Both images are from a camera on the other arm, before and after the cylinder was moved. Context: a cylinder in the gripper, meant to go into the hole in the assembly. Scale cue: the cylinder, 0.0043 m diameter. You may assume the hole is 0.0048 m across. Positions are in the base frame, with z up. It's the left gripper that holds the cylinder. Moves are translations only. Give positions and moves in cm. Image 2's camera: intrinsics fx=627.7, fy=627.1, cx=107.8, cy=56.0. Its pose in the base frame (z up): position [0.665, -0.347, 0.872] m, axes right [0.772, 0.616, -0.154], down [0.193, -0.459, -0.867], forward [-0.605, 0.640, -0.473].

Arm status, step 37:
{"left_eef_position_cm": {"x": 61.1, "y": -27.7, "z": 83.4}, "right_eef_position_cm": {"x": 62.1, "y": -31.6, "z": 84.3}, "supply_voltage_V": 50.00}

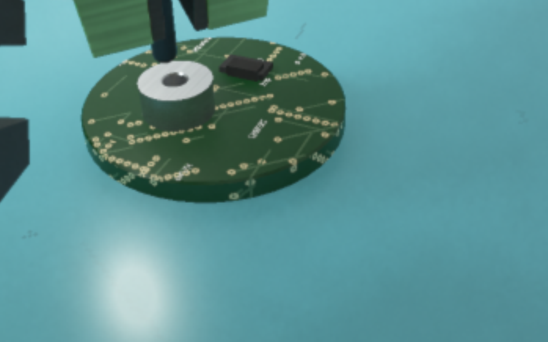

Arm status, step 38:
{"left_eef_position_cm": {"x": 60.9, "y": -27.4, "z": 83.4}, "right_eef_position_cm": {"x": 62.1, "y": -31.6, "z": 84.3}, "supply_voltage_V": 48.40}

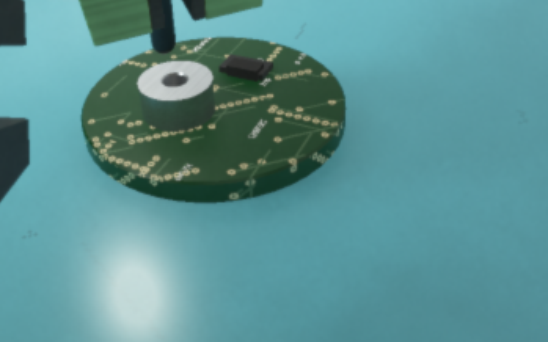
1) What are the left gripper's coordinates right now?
{"x": 60.9, "y": -27.4, "z": 83.4}
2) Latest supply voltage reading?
48.40 V
